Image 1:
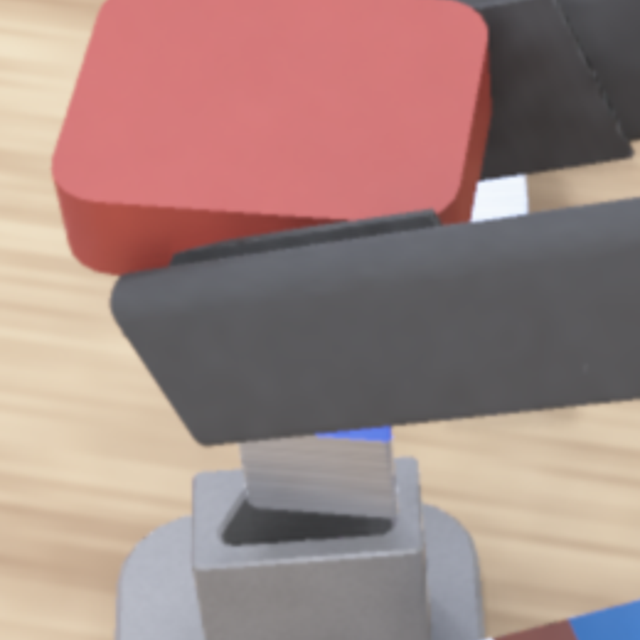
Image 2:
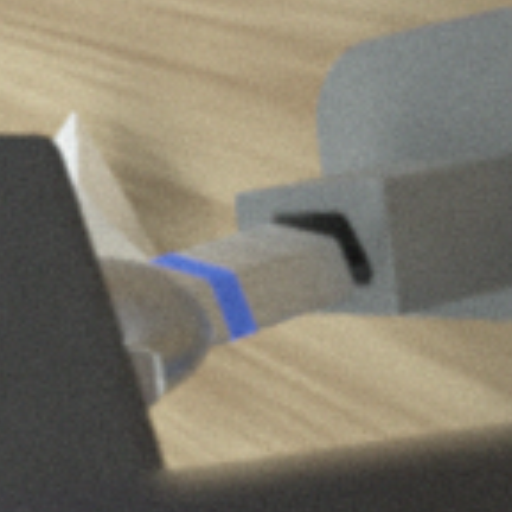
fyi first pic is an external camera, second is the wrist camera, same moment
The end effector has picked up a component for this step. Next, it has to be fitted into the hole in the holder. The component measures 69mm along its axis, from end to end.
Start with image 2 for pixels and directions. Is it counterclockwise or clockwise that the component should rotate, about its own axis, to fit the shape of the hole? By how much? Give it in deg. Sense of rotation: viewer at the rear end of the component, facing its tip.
counterclockwise, 11°
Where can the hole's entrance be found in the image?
(308, 250)
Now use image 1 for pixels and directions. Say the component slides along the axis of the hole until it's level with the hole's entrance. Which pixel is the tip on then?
(330, 508)
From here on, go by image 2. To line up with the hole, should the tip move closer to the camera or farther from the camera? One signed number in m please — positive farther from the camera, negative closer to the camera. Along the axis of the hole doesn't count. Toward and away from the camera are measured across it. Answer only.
0.0029
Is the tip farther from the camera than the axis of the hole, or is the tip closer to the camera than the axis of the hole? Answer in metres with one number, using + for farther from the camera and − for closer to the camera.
-0.0029
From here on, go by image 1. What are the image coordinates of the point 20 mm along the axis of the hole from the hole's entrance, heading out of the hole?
(292, 398)
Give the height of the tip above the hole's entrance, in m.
0.0032 m
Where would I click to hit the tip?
(328, 491)
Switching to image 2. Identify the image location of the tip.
(303, 255)
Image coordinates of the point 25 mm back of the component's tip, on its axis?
(139, 310)
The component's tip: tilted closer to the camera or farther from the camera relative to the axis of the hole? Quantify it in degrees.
closer, 1°
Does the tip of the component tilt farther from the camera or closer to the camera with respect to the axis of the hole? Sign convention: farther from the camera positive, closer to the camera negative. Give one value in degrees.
-1
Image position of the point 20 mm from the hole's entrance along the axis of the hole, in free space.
(179, 278)
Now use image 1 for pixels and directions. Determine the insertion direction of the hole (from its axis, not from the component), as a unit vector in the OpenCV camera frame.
[0.00, 0.70, 0.71]
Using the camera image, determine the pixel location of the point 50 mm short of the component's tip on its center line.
(290, 217)
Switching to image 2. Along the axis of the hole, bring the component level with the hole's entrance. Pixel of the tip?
(323, 251)
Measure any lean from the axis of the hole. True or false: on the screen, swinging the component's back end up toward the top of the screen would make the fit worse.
False
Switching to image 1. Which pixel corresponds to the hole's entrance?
(306, 510)
